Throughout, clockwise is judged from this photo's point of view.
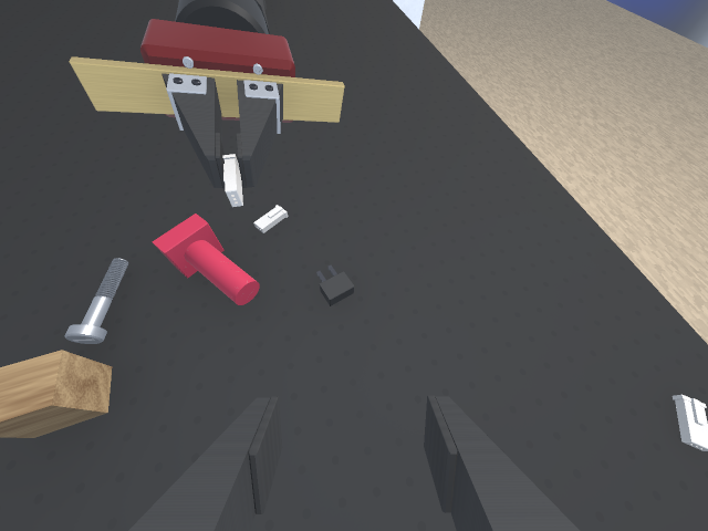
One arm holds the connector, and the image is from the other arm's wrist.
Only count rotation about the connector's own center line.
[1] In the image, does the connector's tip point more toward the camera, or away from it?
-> Toward

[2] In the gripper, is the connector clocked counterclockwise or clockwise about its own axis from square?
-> Counterclockwise
